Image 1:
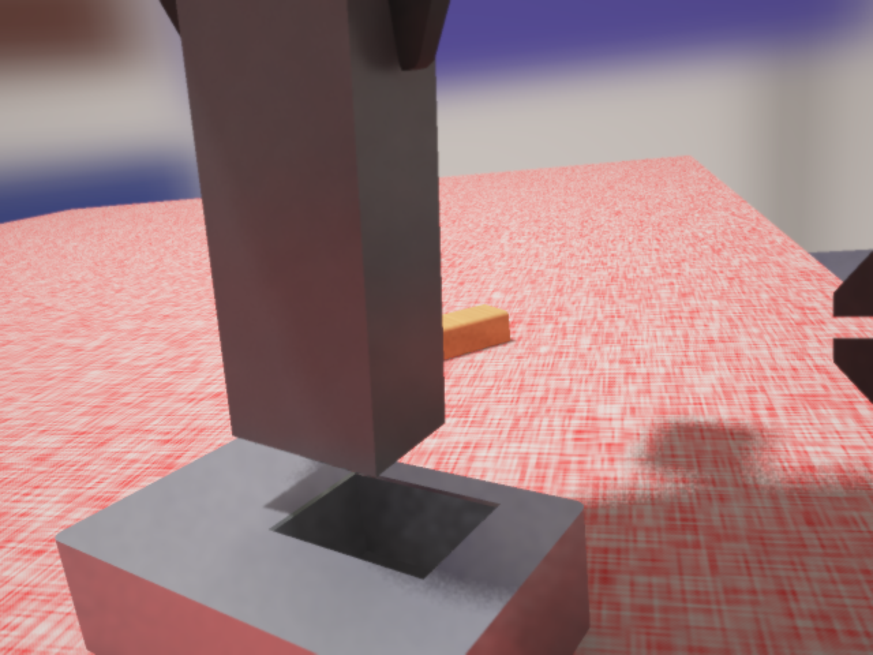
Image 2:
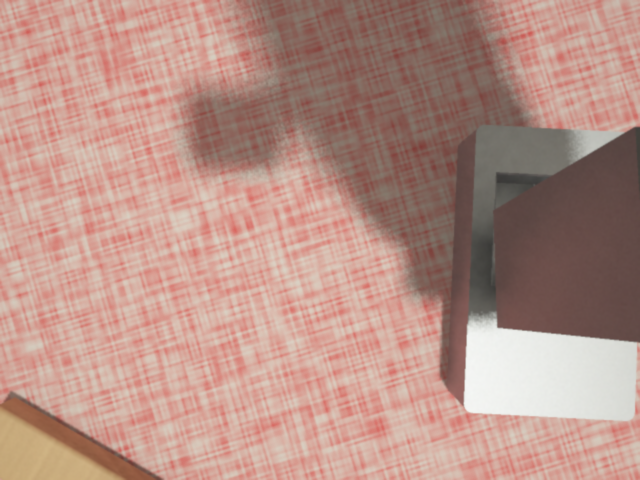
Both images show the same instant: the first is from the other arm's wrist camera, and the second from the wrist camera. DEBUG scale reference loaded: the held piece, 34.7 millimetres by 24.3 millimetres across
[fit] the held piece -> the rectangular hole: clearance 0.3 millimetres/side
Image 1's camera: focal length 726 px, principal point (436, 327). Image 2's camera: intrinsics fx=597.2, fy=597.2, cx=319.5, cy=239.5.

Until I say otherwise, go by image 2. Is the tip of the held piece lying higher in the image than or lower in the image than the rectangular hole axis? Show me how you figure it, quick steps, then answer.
Tip at (535, 268), rectangular hole at (534, 230)
Gap along the axis ≈ 13.7 mm
Pushed straight in, it lands at (519, 268)
Its miss has a component of 36.5 px toward the bottom of the picture
Scale that way ≈ 3.14 px/mm
Offset = 36.5 / 3.14 = 11.6 mm
Answer: Lower

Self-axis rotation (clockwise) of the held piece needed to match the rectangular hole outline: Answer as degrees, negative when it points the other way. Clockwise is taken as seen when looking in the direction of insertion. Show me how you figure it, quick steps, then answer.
Across its tip, its midline runs from (533, 213) to (537, 325)
Matched to the rectangular hole, that would run from (535, 213) to (534, 324)
So it's rolled about 3° counterclockwise
Answer: 3

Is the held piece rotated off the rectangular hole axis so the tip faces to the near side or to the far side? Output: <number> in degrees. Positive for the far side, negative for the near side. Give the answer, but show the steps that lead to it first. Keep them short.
Tip at (535, 268)
50 mm back along its center line: (617, 252)
If it were straight, that would be at (619, 272)
The difference has a component of 0.4 px to the near side
At about 4.71 px/mm, that's 0.4 / 4.71 = 0.1 mm
Its back end leans asin(0.1 / 50) = 0° that way
Answer: 0

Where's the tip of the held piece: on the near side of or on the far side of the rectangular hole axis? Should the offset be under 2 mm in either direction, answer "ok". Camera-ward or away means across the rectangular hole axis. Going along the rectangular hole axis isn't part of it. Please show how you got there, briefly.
Image 2: tip at (535, 268), rectangular hole at (534, 230)
Image 1: tip at (340, 433), rectangular hole at (384, 516)
Let g be the gap along the axis, d the offset away from image 2's camera, and s the offset downward in image 2
s ≈ 11.6 mm
In image 2 it looks -1.2 mm out along the axis: 0.34 g + 0.94 d - 0.08 s = -1.2
In image 1 it looks 17.4 mm out along the axis: 0.87 g - 0.4 d + 0.29 s = 17.4
Solving: g = 13.7 mm, d = -5.3 mm
Answer: Near side
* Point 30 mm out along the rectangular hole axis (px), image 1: (363, 369)
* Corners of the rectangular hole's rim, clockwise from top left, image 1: (272, 528), (355, 471), (496, 504), (422, 576)
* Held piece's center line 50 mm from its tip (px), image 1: (320, 179)
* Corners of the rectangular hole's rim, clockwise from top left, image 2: (497, 173), (575, 177), (570, 288), (492, 284)
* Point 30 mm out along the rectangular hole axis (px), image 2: (573, 225)
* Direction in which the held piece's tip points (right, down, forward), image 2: [0.01, 0.12, 0.99]
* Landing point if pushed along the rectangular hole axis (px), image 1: (349, 494)
